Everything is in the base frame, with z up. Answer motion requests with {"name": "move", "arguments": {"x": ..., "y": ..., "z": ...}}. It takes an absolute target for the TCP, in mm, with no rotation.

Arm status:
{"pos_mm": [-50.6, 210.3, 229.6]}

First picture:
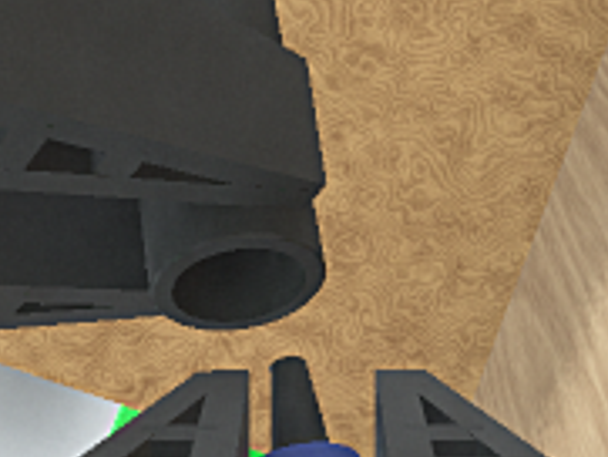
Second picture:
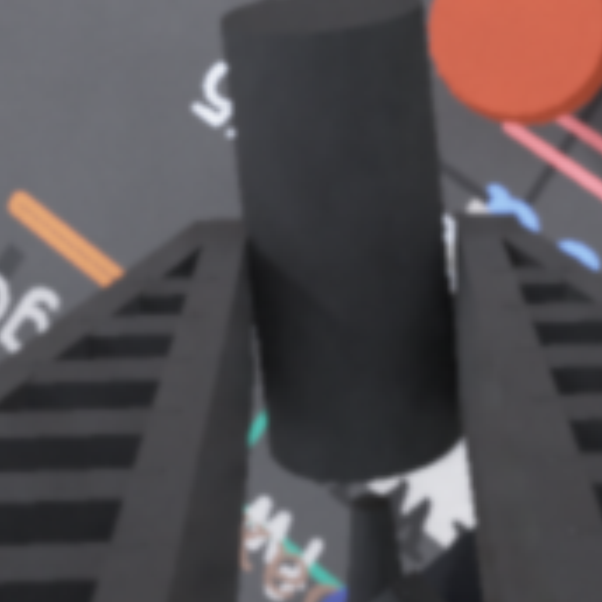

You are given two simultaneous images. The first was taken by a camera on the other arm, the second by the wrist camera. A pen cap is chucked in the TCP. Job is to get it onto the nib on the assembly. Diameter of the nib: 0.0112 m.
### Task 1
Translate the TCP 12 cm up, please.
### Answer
{"name": "move", "arguments": {"x": -50.6, "y": 210.3, "z": 349.6}}
